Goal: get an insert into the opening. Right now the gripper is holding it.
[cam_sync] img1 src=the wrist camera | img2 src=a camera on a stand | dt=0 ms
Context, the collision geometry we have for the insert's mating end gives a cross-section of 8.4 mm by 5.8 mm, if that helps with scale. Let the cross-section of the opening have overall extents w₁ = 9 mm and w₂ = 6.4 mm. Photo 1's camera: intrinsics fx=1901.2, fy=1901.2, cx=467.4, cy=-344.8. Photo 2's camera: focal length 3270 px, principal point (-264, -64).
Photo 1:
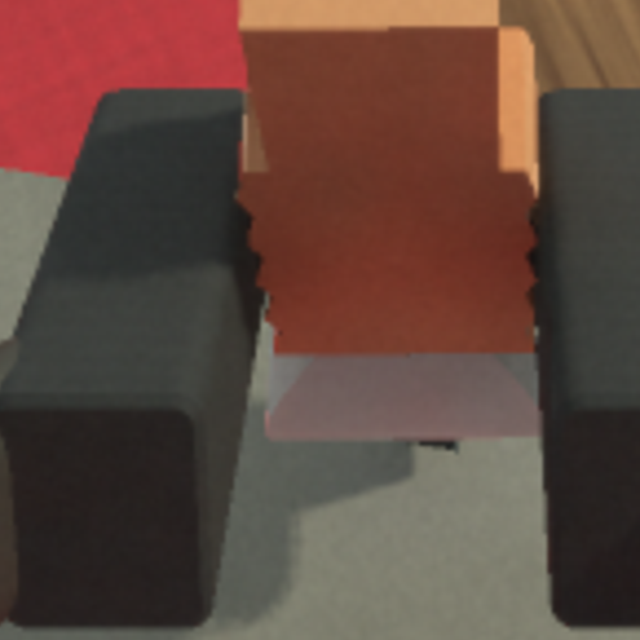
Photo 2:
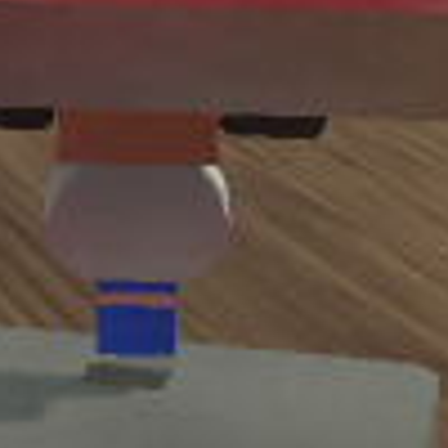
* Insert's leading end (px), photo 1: (418, 402)
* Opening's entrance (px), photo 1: (404, 398)
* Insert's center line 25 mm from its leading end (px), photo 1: (403, 261)
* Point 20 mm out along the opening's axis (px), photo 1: (397, 285)
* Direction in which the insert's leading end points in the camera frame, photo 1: [0.02, 0.67, 0.74]
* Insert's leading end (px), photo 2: (135, 347)
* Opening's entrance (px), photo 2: (123, 376)
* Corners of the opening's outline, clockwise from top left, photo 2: (87, 363), (168, 371), (159, 389), (76, 381)
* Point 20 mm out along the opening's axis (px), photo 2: (128, 197)
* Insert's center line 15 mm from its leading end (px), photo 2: (136, 212)
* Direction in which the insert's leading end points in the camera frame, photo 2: [0.01, 0.98, 0.21]
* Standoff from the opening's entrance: 4 mm
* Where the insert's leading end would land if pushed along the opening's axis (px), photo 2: (134, 382)
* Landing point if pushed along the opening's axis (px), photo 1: (419, 422)

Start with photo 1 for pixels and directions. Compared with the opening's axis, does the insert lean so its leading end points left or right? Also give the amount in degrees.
1° right

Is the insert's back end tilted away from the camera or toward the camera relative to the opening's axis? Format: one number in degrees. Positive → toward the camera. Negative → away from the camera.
1

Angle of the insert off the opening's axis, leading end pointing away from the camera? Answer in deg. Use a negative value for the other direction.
1

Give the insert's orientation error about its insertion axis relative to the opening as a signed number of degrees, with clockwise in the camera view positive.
-10°

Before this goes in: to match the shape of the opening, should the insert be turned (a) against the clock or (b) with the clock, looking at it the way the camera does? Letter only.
b

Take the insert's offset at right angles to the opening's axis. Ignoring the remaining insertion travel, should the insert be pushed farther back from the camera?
Yes.

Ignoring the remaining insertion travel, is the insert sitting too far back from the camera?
No.
